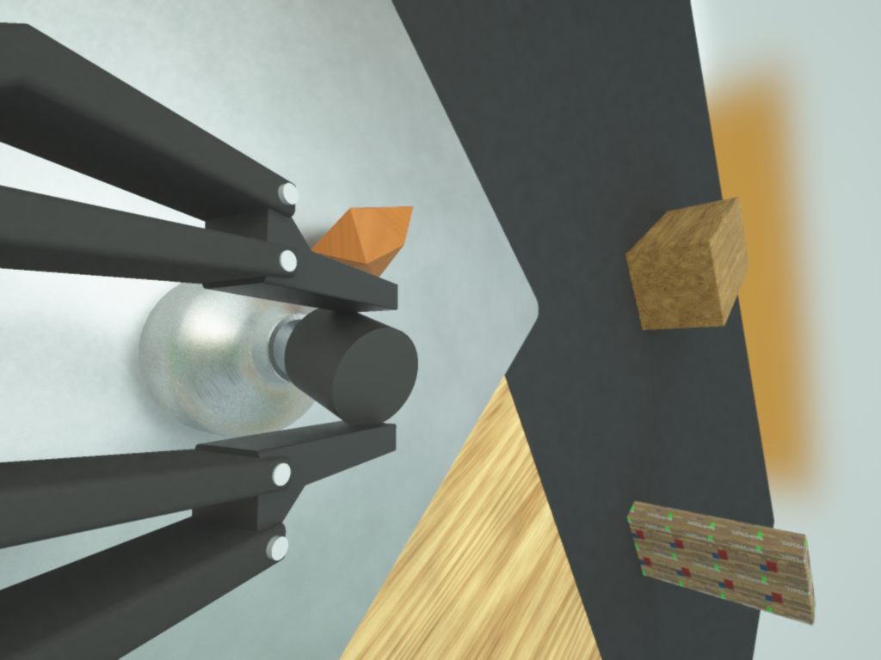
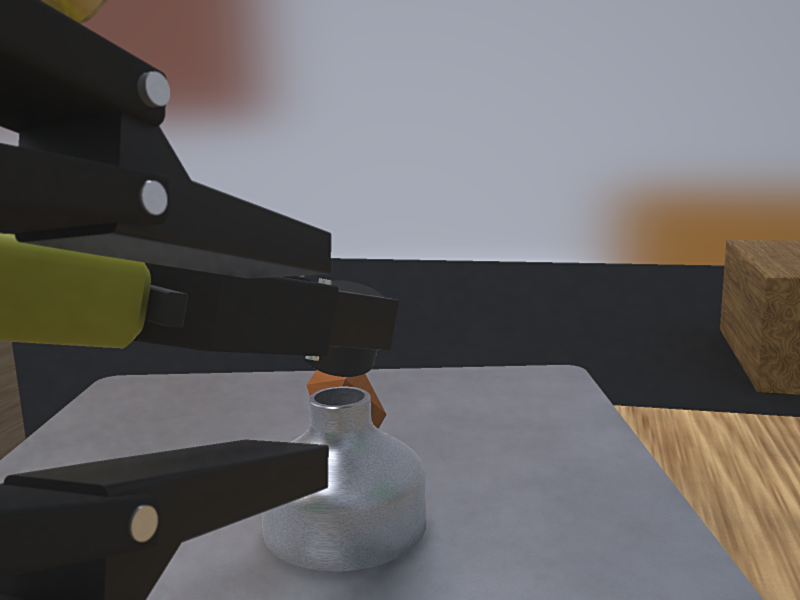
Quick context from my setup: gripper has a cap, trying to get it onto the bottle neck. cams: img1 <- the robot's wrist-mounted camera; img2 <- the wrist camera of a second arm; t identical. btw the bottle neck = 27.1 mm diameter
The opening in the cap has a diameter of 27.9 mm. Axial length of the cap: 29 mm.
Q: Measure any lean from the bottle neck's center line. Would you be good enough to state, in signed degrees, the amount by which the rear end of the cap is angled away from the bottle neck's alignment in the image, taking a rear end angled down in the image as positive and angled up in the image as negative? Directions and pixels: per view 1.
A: +18°
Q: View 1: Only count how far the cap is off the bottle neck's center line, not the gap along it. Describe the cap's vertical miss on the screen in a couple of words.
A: Too far down
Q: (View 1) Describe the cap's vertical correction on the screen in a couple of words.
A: Move it up
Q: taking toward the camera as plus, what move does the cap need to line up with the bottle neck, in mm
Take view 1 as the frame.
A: -0.8 mm
